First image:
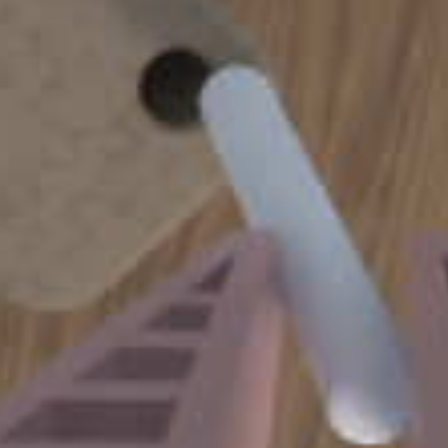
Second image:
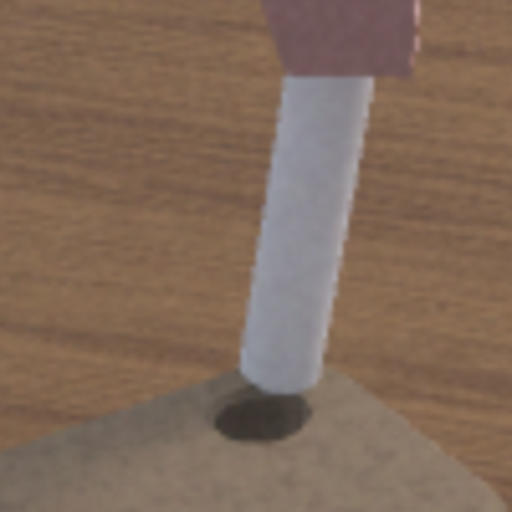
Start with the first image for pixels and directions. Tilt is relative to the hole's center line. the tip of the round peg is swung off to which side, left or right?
right
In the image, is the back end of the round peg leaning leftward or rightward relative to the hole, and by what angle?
Leftward, 2°
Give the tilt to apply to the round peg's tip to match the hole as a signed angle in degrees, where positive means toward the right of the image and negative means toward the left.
-2°
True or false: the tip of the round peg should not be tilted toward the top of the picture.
True
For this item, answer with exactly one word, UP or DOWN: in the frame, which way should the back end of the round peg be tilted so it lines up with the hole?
UP
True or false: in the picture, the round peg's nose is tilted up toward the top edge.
True
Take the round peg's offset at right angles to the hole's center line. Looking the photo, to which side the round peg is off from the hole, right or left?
Right
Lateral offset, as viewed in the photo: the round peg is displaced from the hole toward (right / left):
Right
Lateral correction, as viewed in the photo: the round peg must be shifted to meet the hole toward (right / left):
Left
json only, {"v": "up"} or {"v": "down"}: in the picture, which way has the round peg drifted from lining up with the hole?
{"v": "down"}
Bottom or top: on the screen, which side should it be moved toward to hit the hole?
top
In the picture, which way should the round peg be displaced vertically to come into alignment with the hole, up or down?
Up
